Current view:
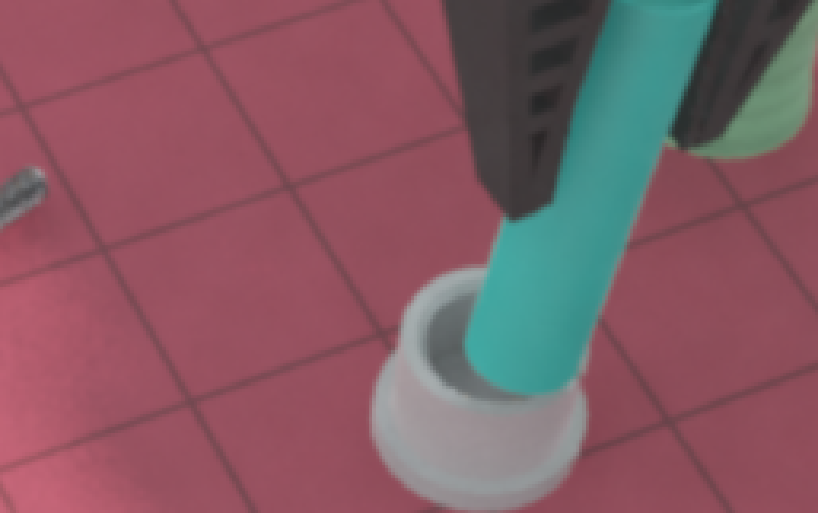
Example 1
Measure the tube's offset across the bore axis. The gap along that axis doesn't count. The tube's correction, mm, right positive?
-3.5 mm
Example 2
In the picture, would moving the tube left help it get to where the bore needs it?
Yes
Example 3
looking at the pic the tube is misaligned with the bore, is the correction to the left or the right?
to the left
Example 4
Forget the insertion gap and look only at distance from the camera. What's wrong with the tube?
Too close to the camera.
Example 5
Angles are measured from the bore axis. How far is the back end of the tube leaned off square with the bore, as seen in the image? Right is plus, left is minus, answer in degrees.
5°
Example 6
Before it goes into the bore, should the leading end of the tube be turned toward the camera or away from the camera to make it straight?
away
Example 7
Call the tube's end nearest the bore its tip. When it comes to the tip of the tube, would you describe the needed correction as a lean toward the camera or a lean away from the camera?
Away
